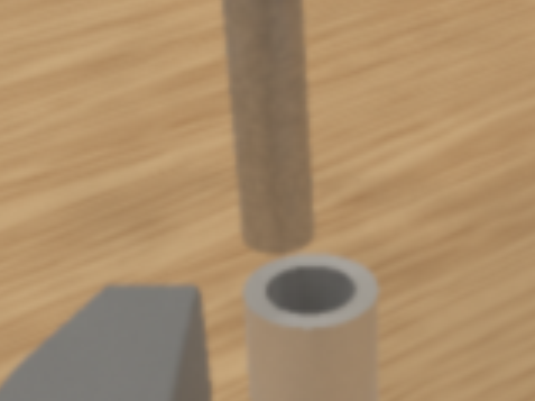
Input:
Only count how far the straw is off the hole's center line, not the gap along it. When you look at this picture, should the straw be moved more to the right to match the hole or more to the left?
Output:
right
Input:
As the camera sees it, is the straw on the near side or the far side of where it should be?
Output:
the near side
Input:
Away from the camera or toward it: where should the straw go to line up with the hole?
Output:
Away from it
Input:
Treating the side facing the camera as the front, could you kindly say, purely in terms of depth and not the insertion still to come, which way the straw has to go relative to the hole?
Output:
Toward the back
